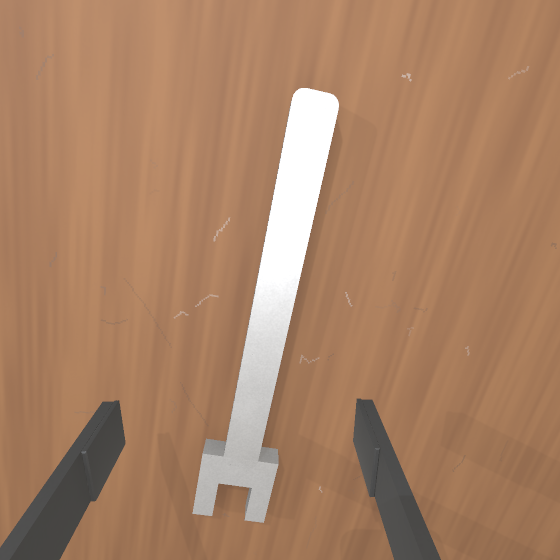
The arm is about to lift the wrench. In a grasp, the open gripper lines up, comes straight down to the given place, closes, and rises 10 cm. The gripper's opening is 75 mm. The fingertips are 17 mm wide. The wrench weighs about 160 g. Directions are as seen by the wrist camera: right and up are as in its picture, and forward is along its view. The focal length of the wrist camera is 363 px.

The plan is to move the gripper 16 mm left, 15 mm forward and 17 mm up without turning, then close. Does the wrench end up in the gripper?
Yes.

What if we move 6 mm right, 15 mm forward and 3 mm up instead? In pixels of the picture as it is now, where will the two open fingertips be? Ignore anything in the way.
(158, 398) and (363, 396)

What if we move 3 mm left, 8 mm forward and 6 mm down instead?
(124, 429) and (342, 427)
